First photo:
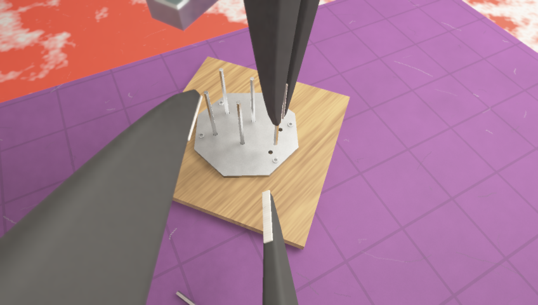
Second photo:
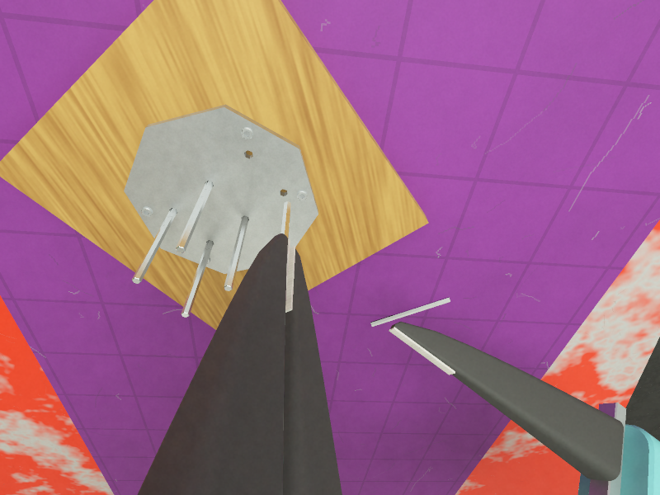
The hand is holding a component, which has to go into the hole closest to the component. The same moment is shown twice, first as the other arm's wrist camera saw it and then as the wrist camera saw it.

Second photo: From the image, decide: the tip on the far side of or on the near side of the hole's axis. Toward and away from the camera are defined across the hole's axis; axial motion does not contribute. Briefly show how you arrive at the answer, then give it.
The second photo: tip at [287, 204], hole at [283, 192]
The first photo: tip at [275, 143], hole at [270, 152]
Let g be the gap along the axis, d the offset away from the second photo's camera, and s the offset to the right in the second photo
s ≈ 2.2 mm
In the second photo it looks 4.4 mm out along the axis: 0.49 g + 0.87 d - 0.01 s = 4.4
In the first photo it looks 6.1 mm out along the axis: 0.52 g - 0.4 d - 0.75 s = 6.1
Solving: g = 13.1 mm, d = -2.3 mm
Final answer: near side
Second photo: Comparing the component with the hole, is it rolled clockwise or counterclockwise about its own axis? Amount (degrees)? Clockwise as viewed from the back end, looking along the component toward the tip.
Can't tell exactly from this view: somewhere between 35° clockwise and 2° counterclockwise. I'd look again from closer, or from another side.
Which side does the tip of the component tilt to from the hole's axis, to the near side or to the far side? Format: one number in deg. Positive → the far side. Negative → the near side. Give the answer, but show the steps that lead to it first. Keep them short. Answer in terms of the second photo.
If it were straight, the component would be seen about 31° from end-on
It's seen about 31° from end-on
Its back end leans 31 - 31 = 0°
Final answer: 0
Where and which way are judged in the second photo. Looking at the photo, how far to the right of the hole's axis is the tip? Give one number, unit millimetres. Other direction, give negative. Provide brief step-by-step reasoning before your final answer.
Tip at [287, 204], hole at [283, 192]
Gap along the axis ≈ 13.0 mm
Pushed straight in, it lands at [289, 188]
Its miss has a component of 5.1 px right
Scale that way ≈ 2.28 px/mm
Offset = 5.1 / 2.28 = 2.2 mm
Final answer: 2.2
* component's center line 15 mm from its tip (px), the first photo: [276, 131]
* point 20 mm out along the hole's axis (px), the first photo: [271, 137]
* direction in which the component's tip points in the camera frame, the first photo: [-0.02, 0.52, 0.85]
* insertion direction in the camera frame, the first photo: [-0.02, 0.52, 0.85]
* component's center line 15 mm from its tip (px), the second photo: [285, 224]
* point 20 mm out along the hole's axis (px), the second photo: [280, 217]
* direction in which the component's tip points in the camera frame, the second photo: [-0.04, -0.61, 0.79]
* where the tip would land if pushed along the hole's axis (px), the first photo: [274, 153]
